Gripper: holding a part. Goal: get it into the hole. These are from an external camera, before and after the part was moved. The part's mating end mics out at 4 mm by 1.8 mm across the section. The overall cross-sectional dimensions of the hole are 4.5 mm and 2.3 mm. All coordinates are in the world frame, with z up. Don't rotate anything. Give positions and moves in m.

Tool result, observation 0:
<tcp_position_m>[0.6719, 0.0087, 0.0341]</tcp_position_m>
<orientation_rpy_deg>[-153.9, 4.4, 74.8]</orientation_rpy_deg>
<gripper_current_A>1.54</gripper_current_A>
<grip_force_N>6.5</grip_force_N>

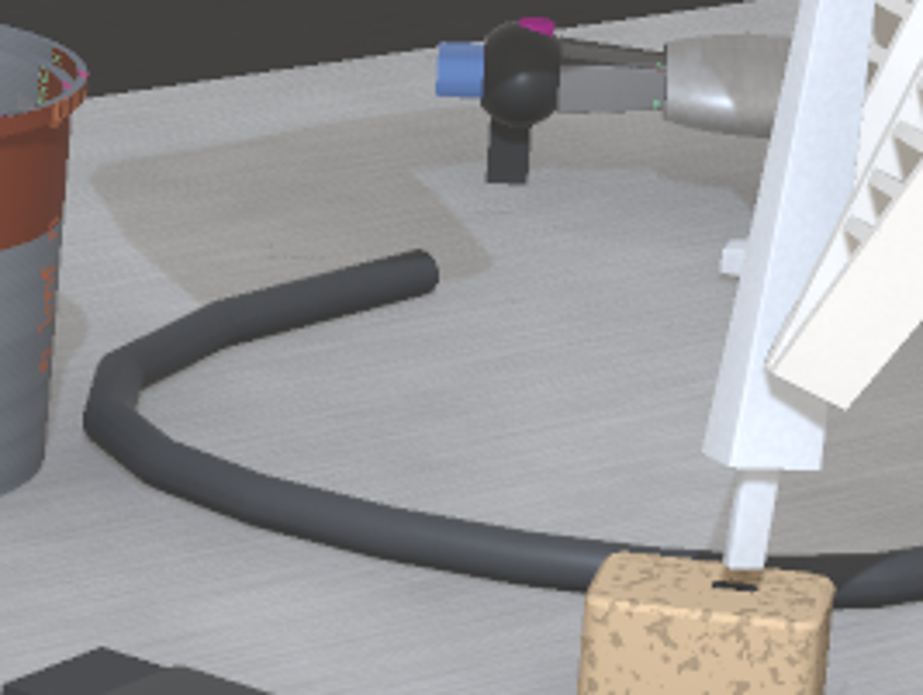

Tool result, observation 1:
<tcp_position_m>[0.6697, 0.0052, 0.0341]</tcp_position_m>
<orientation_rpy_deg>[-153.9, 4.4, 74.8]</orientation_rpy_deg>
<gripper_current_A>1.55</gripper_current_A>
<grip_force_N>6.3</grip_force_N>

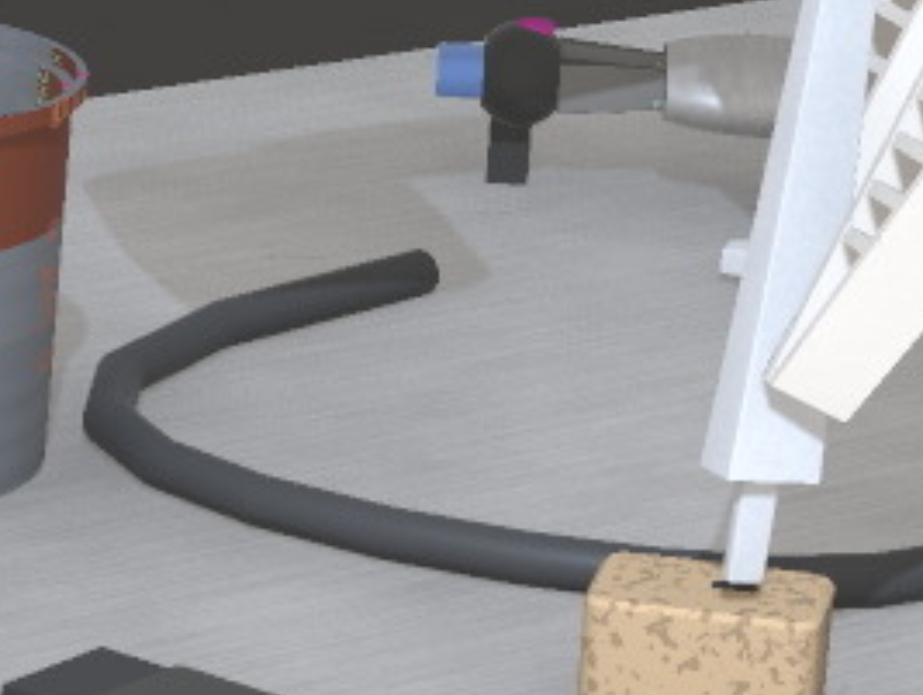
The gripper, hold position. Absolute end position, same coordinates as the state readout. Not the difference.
[0.6697, 0.0052, 0.0341]
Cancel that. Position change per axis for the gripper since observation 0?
[-0.0022, -0.0035, 0.0000]
